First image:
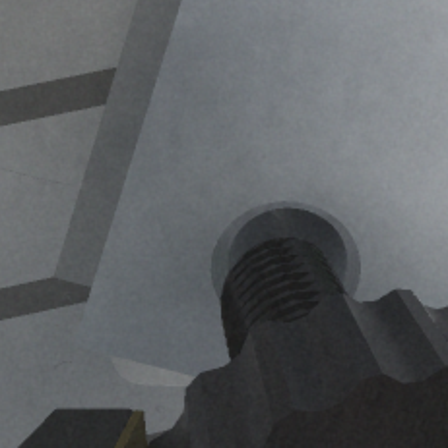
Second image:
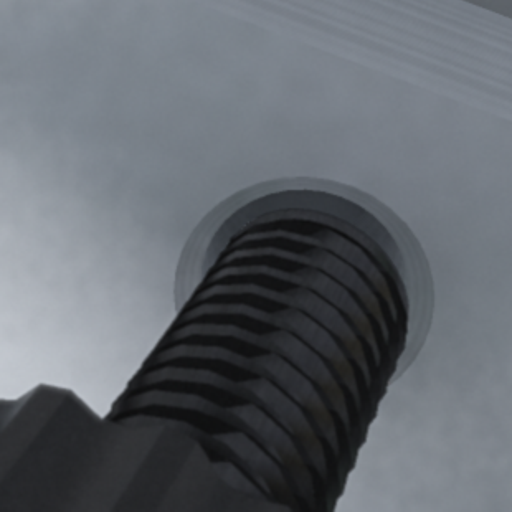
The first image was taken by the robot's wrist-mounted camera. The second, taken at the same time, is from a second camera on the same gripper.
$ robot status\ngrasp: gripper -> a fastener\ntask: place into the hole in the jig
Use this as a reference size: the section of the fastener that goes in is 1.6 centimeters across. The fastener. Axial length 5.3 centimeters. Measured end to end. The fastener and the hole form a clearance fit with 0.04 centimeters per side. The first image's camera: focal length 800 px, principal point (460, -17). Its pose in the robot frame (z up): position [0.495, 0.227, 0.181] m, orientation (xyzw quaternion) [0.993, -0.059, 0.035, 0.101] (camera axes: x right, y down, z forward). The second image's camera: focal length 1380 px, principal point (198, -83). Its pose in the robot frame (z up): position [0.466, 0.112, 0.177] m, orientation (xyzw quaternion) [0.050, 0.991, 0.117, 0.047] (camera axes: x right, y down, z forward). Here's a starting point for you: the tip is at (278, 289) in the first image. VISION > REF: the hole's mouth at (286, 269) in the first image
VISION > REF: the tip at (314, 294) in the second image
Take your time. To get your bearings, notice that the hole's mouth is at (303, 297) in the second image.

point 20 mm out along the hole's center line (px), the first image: (263, 362)
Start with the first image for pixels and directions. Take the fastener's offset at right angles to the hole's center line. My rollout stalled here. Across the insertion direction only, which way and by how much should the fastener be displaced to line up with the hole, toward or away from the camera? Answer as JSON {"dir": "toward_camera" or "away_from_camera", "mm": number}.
{"dir": "toward_camera", "mm": 2}
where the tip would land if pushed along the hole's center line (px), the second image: (314, 279)
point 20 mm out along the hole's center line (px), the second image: (300, 449)
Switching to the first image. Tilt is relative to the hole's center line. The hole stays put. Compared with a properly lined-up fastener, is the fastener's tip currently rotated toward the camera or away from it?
The tip is rotated 9° away from the camera.
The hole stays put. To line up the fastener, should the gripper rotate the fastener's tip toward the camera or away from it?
Rotate the tip 9° toward the camera.
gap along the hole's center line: 2 mm
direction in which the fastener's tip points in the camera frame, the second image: [0.37, -0.29, 0.88]
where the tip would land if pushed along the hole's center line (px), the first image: (280, 280)
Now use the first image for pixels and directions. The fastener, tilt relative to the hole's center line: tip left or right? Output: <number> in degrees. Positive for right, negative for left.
-16
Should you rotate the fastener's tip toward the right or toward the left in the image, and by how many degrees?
Toward the right, 16°
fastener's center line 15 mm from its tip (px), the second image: (249, 410)
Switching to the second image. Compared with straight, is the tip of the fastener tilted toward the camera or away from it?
The tip is tilted 4° toward the camera.
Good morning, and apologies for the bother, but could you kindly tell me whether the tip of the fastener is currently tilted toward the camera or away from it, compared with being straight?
Toward
